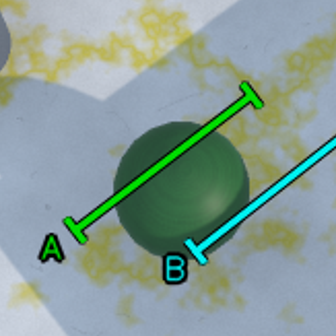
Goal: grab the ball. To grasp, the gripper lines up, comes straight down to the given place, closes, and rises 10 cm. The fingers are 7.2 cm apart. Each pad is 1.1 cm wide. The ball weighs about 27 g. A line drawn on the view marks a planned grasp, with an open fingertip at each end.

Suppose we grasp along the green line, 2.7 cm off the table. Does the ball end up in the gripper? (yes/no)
yes
